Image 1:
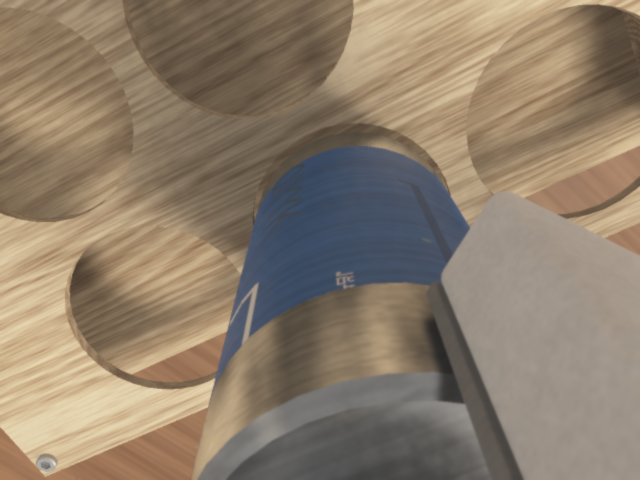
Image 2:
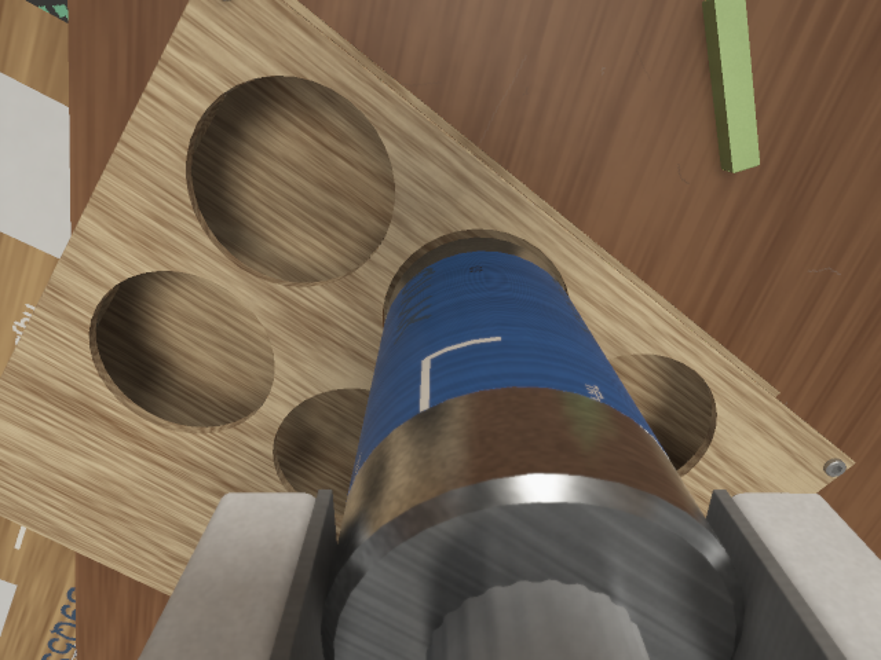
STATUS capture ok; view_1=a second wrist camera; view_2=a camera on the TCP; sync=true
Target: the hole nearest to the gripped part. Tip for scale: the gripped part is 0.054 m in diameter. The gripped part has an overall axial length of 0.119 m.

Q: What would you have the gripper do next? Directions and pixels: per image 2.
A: It's lined up and straight, so guide it straight in.
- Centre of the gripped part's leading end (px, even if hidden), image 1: (353, 224)
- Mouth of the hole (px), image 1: (352, 222)
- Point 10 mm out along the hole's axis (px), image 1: (354, 236)
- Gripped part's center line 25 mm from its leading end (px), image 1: (358, 263)
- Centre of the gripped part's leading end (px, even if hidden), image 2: (476, 323)
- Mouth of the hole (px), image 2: (476, 321)
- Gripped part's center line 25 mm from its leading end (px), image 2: (483, 361)
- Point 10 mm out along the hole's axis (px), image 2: (478, 335)
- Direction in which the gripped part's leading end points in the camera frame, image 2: [-0.01, -0.40, 0.91]
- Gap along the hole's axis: 2 mm
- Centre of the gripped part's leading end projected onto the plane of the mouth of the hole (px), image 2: (476, 321)
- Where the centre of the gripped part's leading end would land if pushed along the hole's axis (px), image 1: (352, 222)
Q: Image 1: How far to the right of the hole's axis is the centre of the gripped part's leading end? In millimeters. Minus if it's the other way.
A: 0
